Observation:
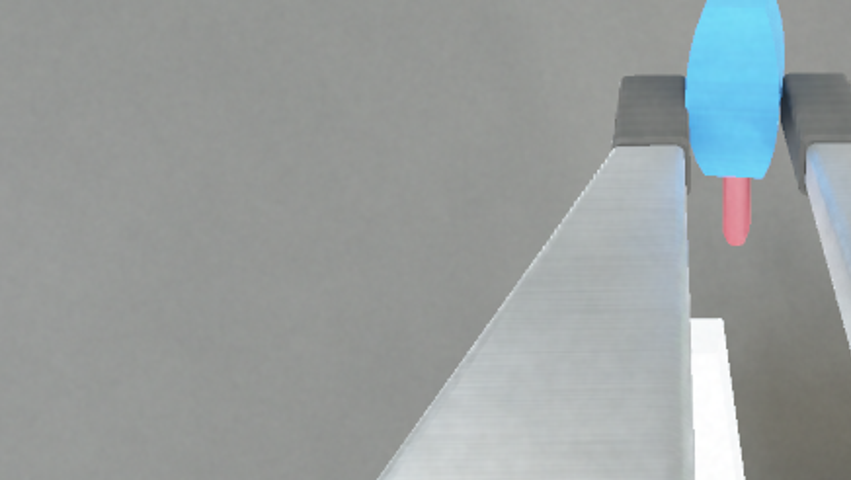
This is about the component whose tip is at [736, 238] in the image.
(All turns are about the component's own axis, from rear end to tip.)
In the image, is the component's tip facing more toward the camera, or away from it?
Away
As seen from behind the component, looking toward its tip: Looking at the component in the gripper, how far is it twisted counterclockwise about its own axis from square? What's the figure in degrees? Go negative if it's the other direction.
-9
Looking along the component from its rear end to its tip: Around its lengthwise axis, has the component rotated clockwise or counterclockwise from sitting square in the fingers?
Clockwise
